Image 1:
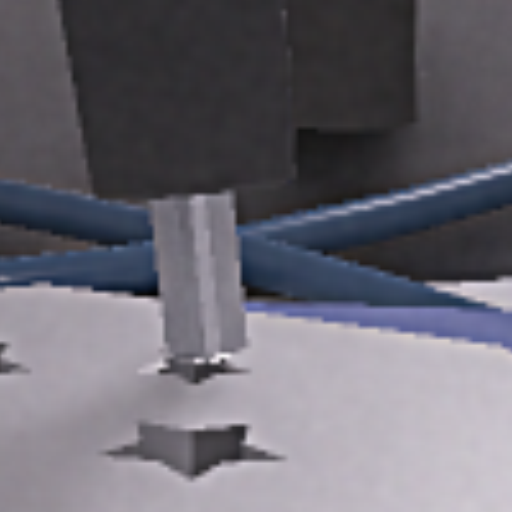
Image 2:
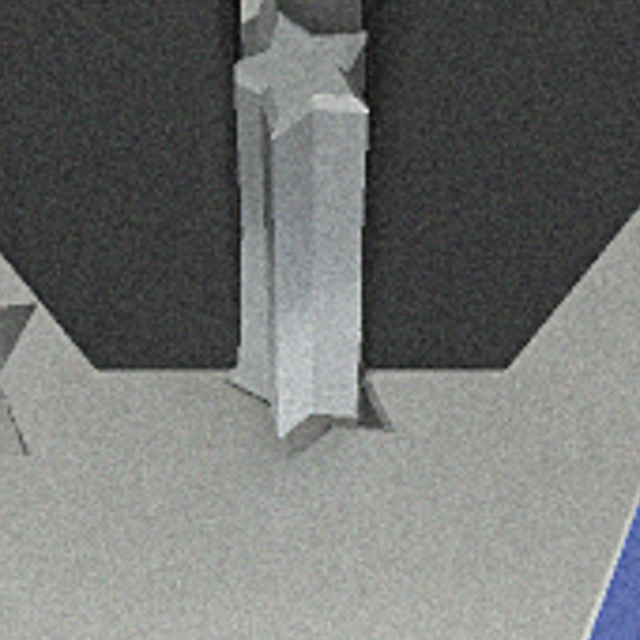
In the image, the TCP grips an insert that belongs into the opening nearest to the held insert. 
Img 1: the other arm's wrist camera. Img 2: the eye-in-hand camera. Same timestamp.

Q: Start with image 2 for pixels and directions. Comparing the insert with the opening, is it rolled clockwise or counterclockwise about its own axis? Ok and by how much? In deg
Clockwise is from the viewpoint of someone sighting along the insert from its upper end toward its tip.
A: 0°
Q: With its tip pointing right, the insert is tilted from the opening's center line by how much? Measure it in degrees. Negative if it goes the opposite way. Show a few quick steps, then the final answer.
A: Tip at (300, 386)
20 mm back along its center line: (299, 175)
If it were straight, that would be at (304, 217)
The difference has a component of 5.8 px left
At about 21.0 px/mm, that's 5.8 / 21.0 = 0.3 mm
Its upper end leans asin(0.3 / 20) = 1° that way, so its tip points right
=> 1
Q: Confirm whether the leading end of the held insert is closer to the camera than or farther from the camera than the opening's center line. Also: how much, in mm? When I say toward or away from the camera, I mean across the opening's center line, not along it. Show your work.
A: Image 2: tip at (300, 386), opening at (316, 379)
Image 1: tip at (207, 351), opening at (194, 366)
Let g be the gap along the axis, d the offset away from image 2's camera, and s the offset to the right in image 2
s ≈ -0.9 mm
In image 2 it looks -0.4 mm out along the axis: 0.4 g + 0.91 d + 0.01 s = -0.4
In image 1 it looks 1.3 mm out along the axis: 0.96 g + 0.01 d + 0.29 s = 1.3
Solving: g = 1.6 mm, d = -1.1 mm
=> 1.1 mm closer
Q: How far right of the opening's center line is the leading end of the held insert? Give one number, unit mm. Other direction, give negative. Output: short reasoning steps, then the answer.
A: Tip at (300, 386), opening at (316, 379)
Gap along the axis ≈ 1.7 mm
Pushed straight in, it lands at (299, 398)
Its miss has a component of 16.2 px left
Scale that way ≈ 17.15 px/mm
Offset = 16.2 / 17.15 = 0.9 mm
=> -0.9
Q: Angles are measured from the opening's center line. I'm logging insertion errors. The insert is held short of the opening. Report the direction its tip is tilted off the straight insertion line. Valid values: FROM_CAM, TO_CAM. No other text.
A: TO_CAM
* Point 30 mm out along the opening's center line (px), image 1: (198, 42)
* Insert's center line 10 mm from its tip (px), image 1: (196, 246)
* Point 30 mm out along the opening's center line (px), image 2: (329, 100)
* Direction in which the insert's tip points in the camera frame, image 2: [0.00, 0.45, 0.89]
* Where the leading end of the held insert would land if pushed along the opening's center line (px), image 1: (207, 369)
